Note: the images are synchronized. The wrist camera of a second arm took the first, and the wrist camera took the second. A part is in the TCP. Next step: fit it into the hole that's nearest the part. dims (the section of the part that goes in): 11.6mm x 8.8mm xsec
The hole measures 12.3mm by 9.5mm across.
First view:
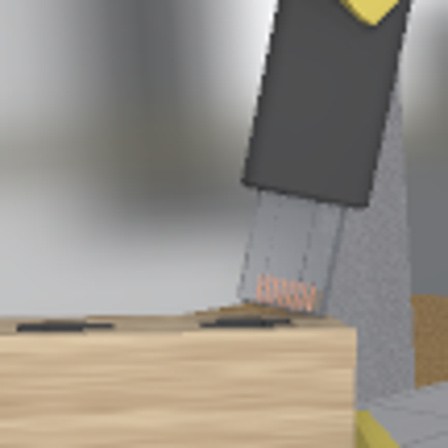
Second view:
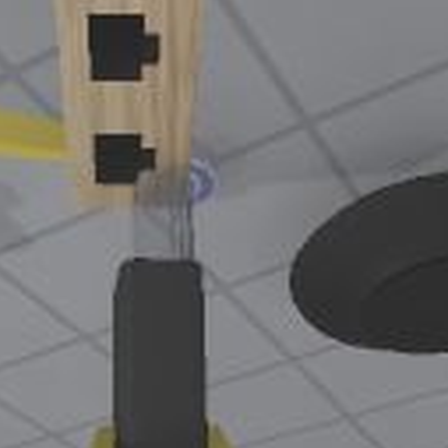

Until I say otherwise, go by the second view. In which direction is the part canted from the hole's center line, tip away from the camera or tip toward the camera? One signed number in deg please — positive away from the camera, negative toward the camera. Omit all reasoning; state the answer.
-12
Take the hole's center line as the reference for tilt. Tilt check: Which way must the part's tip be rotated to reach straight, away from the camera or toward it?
The tip must be rotated 12° away from the camera.
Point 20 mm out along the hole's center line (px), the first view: (245, 168)
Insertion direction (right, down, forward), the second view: [-0.03, -0.89, 0.46]
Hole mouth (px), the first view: (246, 323)
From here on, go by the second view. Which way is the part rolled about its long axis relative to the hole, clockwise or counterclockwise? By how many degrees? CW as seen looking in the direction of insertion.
Clockwise, 5°
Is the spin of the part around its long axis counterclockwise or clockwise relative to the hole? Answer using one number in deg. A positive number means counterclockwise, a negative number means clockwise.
-5
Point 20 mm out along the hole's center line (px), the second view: (118, 269)
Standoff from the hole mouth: 1.3 mm
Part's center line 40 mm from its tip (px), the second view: (159, 435)
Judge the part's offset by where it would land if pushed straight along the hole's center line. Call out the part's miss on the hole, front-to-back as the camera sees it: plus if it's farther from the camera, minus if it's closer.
+5.6 mm
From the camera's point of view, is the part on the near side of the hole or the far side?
The far side.
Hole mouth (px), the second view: (117, 159)
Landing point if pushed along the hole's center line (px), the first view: (280, 316)
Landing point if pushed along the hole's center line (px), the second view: (155, 182)
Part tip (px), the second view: (155, 188)
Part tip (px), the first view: (280, 307)
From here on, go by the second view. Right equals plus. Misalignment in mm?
5.9 mm
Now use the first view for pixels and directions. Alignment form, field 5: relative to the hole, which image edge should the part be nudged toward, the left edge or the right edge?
Left edge
